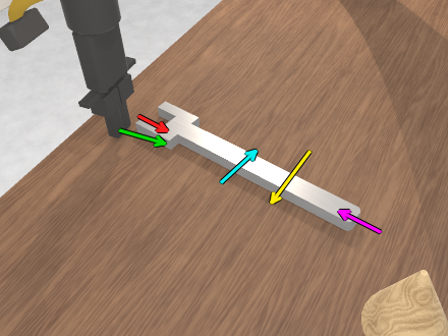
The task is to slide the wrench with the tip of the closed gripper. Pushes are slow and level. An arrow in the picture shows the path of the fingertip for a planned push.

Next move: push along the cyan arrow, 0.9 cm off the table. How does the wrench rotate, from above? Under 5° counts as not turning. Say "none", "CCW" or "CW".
CCW
